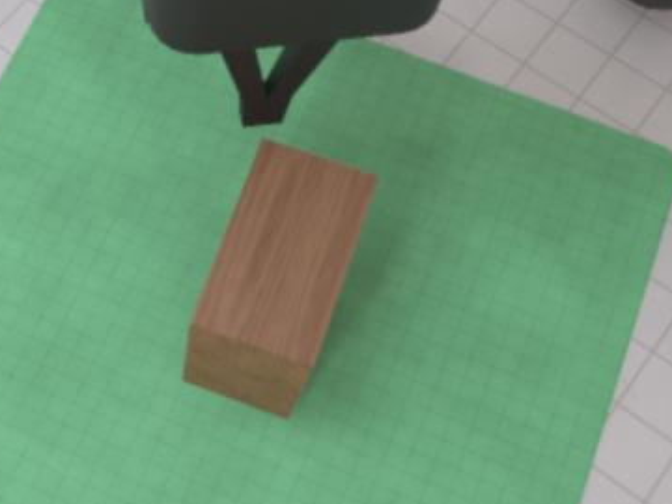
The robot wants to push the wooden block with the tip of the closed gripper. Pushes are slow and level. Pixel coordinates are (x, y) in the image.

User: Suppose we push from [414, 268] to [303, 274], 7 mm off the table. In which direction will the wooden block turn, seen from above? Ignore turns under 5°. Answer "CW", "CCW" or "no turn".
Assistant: CCW
